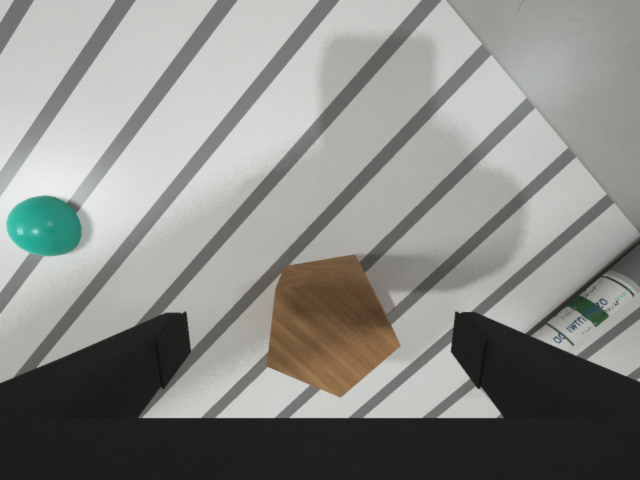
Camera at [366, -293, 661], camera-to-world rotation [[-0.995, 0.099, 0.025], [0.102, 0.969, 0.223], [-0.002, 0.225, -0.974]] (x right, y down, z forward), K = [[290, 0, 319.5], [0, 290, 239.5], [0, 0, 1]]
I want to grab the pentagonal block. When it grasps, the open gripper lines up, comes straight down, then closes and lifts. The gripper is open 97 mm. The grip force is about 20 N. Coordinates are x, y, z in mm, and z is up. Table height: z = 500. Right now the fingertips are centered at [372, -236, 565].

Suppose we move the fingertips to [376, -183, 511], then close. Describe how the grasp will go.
It slips out as the fingers close.

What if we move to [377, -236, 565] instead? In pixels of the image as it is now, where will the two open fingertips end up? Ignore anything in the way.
[175, 332] and [439, 332]

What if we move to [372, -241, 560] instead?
[192, 312] and [446, 312]
